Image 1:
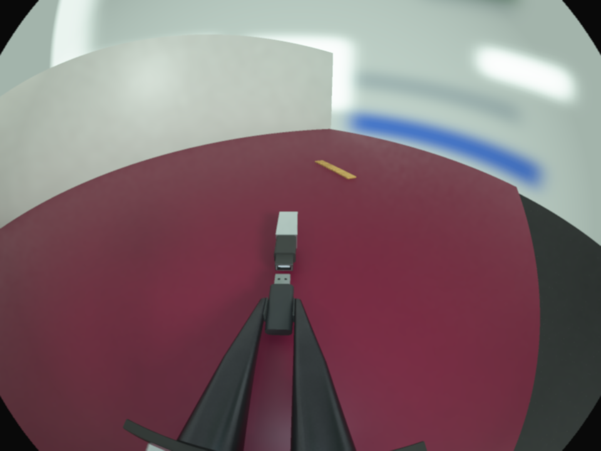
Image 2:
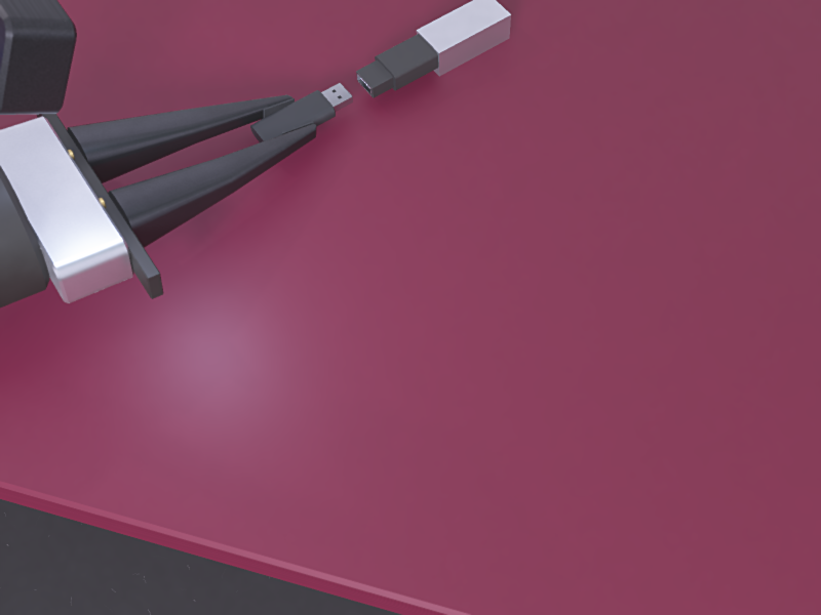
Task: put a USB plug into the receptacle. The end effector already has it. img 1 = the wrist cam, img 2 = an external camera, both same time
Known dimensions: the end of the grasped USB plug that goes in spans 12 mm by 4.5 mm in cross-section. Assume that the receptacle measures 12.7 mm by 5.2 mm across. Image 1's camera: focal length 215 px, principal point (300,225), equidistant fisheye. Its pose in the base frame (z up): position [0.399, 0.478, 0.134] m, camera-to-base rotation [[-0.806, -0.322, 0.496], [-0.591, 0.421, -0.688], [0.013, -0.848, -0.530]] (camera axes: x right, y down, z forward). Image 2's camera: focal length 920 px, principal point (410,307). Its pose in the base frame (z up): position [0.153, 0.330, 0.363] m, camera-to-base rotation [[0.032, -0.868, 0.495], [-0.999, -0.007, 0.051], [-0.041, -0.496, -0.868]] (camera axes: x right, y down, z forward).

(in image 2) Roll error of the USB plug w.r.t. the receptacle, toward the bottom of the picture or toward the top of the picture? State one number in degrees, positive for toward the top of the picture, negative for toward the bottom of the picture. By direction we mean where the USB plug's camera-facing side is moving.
1

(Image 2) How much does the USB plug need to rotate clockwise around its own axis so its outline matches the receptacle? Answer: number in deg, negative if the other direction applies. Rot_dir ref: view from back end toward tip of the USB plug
1

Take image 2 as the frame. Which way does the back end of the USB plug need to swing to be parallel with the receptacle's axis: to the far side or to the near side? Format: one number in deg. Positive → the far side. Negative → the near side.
0

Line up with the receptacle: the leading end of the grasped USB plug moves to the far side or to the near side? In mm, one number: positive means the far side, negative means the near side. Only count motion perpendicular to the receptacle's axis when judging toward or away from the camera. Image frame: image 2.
1
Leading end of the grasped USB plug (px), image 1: (283,275)
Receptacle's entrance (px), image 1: (283,267)
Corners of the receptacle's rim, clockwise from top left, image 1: (276,265), (291,265), (291,270), (276,269)
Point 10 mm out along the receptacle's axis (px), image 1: (283,276)
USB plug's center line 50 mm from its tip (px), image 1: (278,330)
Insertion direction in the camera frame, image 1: [0.00, -0.53, 0.85]
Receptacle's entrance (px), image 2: (364,84)
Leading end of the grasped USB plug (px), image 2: (346,92)
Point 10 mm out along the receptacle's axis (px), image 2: (348,93)
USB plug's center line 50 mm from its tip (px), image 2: (262,137)
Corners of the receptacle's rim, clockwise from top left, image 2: (357,73), (370,88), (371,95), (358,81)
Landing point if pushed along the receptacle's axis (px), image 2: (364,83)
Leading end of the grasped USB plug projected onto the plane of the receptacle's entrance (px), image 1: (283,266)

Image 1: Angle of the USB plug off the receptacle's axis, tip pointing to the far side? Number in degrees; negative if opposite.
0
